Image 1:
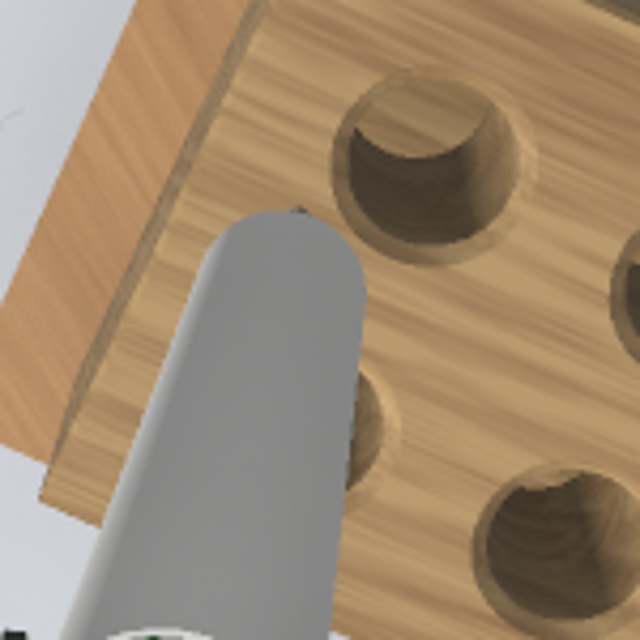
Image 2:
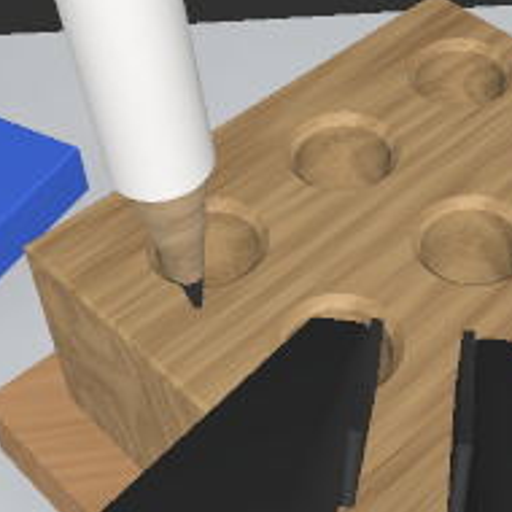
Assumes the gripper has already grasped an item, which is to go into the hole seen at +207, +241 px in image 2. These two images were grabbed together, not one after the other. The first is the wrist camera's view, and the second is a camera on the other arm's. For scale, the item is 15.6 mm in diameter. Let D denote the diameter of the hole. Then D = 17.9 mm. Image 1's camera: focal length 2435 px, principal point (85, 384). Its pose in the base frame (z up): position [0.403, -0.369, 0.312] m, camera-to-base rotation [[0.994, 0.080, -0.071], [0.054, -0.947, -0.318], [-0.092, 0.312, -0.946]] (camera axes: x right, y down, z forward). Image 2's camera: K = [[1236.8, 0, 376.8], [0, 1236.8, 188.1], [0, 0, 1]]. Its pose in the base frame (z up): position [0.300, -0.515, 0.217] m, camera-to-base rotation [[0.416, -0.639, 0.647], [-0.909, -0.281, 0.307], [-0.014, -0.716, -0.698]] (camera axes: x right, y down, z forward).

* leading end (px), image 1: (299, 214)
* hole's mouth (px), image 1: (433, 167)
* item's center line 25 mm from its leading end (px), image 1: (286, 272)
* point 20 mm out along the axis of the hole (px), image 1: (442, 214)
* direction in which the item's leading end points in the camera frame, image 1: [0.14, -0.29, 0.95]
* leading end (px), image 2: (197, 305)
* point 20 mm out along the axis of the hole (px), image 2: (193, 155)
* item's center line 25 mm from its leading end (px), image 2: (171, 200)
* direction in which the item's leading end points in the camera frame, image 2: [0.05, 0.69, 0.72]
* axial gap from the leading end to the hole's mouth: 0.4 mm
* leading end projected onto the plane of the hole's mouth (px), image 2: (198, 306)
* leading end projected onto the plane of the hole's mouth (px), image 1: (300, 213)

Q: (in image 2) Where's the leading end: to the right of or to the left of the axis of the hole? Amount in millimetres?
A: 3.4 mm left

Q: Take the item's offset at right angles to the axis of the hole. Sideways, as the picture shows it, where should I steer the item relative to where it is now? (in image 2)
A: Further right

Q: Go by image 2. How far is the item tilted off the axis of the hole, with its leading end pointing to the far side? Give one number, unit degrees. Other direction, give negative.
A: +1.3

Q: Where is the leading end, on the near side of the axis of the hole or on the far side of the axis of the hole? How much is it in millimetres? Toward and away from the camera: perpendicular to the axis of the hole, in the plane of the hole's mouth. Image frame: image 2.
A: 14.3 mm to the near side

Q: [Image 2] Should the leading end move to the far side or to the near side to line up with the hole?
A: far side

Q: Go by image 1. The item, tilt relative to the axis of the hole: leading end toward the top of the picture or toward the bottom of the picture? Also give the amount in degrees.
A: 1.5 degrees down

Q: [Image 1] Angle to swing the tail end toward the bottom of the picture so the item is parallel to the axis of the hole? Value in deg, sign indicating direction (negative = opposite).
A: +1.5

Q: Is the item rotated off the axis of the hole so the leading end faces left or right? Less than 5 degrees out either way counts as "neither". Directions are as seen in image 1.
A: neither

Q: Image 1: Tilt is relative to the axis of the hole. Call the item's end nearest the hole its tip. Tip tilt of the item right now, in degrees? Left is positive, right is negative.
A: -2.6°
